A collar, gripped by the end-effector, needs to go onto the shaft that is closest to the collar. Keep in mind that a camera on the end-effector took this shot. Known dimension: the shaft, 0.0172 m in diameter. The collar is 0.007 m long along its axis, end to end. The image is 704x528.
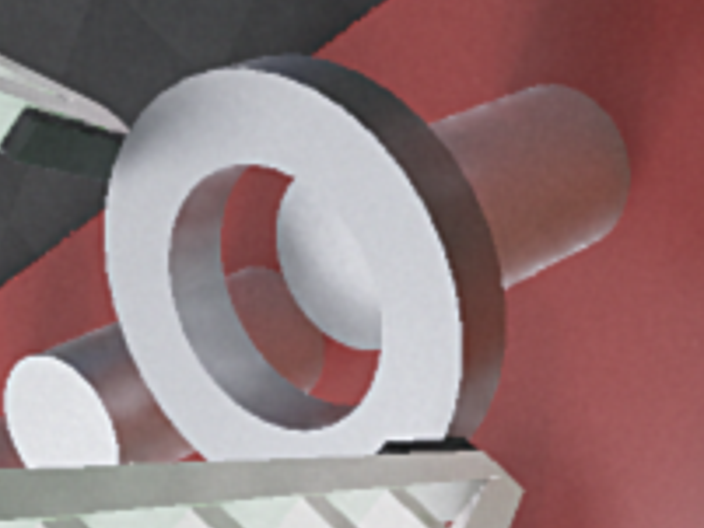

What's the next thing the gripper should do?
It's lined up and straight, so slide it straight on.

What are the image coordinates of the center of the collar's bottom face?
(321, 278)

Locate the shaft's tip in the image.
(351, 257)

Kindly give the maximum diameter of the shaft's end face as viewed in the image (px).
196 px

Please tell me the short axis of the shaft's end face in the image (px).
143 px

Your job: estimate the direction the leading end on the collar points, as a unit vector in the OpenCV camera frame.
[0.56, -0.35, 0.75]

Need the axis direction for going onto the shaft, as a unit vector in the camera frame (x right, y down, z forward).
[0.57, -0.35, 0.75]

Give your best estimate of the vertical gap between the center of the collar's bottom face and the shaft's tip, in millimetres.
3.4 mm

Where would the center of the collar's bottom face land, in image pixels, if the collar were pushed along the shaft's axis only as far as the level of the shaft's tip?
(346, 267)

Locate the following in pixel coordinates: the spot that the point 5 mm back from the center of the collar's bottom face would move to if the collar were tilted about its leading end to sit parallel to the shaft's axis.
(284, 294)
